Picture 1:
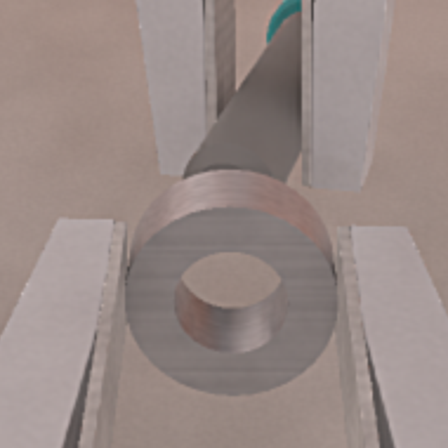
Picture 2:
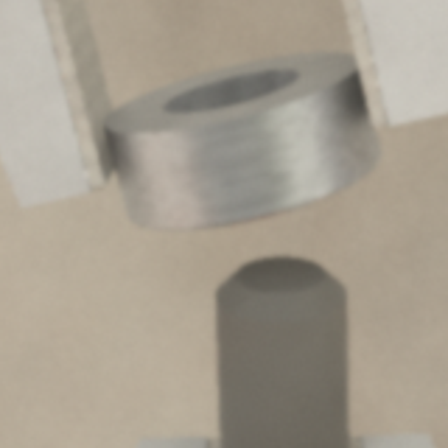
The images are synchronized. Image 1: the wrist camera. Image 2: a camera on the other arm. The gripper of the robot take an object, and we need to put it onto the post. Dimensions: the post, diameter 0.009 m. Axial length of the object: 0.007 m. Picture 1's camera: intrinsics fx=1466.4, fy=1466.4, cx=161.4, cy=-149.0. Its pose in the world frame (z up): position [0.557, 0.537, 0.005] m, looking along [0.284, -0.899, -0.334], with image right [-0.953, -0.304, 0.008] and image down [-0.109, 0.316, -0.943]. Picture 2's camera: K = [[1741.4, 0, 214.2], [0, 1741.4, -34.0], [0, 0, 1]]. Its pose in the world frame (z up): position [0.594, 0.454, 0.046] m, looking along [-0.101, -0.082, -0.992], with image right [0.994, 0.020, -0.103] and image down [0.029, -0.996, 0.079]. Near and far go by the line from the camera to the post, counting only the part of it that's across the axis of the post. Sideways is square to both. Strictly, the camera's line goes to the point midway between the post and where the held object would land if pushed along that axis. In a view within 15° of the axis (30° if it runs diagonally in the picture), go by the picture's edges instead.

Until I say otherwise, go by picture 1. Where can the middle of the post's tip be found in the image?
(225, 194)

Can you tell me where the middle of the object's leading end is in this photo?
(231, 260)

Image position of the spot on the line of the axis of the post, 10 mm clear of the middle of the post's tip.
(199, 240)

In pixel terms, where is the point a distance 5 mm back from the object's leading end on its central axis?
(231, 290)

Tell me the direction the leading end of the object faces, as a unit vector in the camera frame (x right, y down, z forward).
[0.05, -0.26, 0.96]

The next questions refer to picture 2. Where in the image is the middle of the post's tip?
(280, 274)

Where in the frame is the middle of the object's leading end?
(254, 185)

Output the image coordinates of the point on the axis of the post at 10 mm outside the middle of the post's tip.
(277, 134)

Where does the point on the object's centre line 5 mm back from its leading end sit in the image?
(237, 116)

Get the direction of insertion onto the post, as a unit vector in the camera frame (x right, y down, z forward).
[0.03, 0.97, 0.23]

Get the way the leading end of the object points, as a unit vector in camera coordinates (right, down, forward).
[0.24, 0.96, 0.12]

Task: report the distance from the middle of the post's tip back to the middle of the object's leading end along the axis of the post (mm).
4.9 mm

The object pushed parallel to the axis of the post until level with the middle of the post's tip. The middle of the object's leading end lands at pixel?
(256, 251)

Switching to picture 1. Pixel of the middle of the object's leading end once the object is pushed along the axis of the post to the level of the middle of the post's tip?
(243, 237)

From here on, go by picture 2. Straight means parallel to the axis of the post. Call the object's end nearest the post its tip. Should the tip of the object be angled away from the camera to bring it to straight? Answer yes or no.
yes

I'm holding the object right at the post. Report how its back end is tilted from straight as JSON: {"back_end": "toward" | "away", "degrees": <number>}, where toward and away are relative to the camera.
{"back_end": "away", "degrees": 5.7}

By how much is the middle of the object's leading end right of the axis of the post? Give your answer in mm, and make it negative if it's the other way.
-1.6

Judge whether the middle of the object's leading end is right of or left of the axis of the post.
Left

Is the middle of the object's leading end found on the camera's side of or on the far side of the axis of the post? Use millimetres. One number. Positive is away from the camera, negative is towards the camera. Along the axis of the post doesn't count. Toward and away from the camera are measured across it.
4.0

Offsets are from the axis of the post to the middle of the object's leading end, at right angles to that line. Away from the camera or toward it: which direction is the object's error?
Away from the camera.

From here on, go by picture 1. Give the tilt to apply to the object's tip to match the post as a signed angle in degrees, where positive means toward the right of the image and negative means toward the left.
+13.5°

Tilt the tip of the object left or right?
Right
